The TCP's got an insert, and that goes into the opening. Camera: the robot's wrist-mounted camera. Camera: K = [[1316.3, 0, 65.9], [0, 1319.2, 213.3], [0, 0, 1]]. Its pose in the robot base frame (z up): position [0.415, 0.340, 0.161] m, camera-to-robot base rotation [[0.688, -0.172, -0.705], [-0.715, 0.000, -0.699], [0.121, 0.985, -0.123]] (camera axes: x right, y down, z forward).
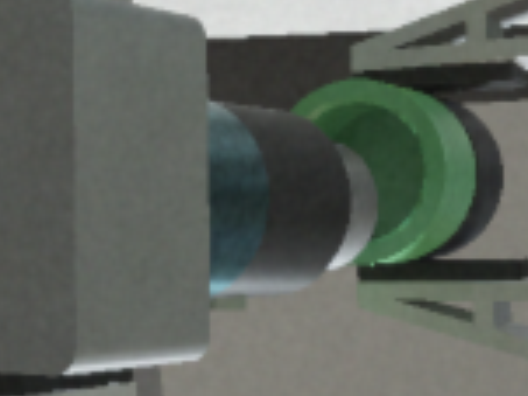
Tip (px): (322, 205)
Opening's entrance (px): (353, 172)
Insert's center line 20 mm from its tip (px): (208, 200)
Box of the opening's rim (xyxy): [288, 101, 422, 242]
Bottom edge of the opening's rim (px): (349, 242)
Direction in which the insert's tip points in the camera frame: [0.66, 0.02, 0.75]
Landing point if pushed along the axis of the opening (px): (350, 205)
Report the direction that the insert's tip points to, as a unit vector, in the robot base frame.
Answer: [-0.07, -1.00, 0.00]
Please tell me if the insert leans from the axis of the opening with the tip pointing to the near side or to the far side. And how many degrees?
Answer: 8.7° to the near side
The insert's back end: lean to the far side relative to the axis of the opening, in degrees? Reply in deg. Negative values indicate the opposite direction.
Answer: 8.7
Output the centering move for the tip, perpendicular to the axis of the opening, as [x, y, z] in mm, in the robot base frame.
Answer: [0.9, -0.1, -3.5]
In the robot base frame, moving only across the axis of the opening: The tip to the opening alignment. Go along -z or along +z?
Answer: -z
